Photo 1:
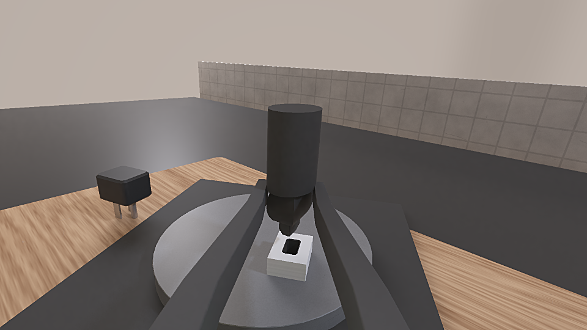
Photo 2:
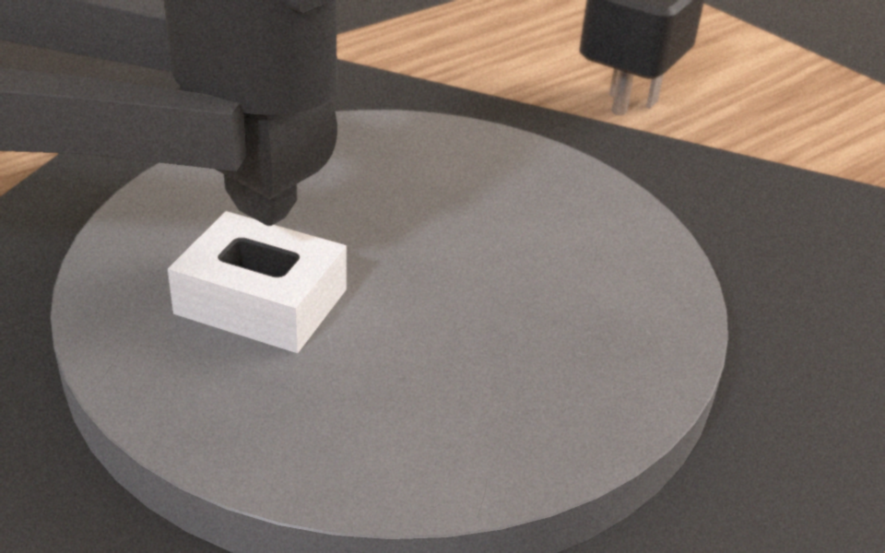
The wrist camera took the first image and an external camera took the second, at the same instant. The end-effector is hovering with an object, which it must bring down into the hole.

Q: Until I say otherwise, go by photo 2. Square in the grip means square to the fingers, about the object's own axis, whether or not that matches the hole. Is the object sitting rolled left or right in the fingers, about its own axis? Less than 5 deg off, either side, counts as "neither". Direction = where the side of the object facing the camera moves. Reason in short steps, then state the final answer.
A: Across its tip, its midline runs from (252, 218) to (271, 207)
Square in the fingers, that would run from (257, 219) to (266, 205)
So it's rolled about 27° left
Answer: Left

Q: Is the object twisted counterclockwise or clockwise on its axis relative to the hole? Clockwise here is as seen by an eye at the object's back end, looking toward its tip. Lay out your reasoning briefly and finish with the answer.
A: Across its tip, its midline runs from (252, 218) to (271, 207)
Matched to the hole, that would run from (255, 219) to (268, 206)
So it's rolled about 17° clockwise
Answer: Clockwise

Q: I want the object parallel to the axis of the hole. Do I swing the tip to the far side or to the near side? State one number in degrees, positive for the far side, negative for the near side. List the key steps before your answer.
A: Tip at (262, 212)
30 mm back along its center line: (254, 74)
If it were straight, that would be at (254, 74)
The difference has a component of 0.0 px to the near side
At about 2.62 px/mm, that's 0.0 / 2.62 = 0.0 mm
Its back end leans asin(0.0 / 30) = 0° that way
Answer: 0

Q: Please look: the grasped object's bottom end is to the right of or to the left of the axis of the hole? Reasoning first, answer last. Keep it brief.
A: Tip at (262, 212), hole at (258, 257)
Gap along the axis ≈ 9.7 mm
Pushed straight in, it lands at (264, 251)
Its miss has a component of 5.8 px right
Scale that way ≈ 5.04 px/mm
Offset = 5.8 / 5.04 = 1.2 mm
Answer: Right

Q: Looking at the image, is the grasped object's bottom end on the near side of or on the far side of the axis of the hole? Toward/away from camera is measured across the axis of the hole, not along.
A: Far side

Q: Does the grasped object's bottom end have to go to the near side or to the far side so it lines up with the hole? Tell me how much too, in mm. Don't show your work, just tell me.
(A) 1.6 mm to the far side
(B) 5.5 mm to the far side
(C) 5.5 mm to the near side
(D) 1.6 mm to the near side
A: D
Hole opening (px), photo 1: (291, 246)
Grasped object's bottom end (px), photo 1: (289, 231)
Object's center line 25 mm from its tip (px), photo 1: (291, 193)
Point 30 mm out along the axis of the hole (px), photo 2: (250, 126)
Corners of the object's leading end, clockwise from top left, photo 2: (236, 209), (255, 198), (288, 216), (269, 227)
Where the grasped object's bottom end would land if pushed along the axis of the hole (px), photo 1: (288, 245)
